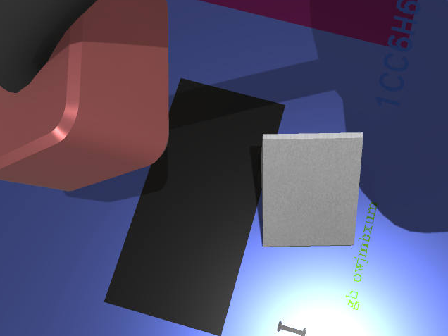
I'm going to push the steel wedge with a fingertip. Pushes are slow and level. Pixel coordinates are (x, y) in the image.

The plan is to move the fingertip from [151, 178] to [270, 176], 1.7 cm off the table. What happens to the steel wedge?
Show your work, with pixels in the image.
In the image, it goes mostly right.
The center of mass is at [308, 182]. Projected to the push's height, it's at [310, 178].
The push's line passes through the center of mass.
Pushing right, through the center of mass, slides it with almost no turn.
Answer: It slides along with almost no turn.
